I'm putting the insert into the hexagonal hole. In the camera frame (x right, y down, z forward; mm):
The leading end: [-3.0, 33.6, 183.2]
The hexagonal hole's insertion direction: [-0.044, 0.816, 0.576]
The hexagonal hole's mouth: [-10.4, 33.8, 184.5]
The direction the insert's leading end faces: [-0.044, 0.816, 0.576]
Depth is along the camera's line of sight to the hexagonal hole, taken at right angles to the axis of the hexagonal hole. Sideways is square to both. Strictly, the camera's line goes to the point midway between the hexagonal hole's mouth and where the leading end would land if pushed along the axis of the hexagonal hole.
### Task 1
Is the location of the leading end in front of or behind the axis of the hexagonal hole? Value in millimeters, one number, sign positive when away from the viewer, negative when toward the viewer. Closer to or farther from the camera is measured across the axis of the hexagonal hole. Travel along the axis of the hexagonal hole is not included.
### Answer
-1
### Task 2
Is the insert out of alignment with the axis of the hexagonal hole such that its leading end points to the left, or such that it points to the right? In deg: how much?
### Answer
0°
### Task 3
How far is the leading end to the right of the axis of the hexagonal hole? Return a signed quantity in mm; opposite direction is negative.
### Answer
7
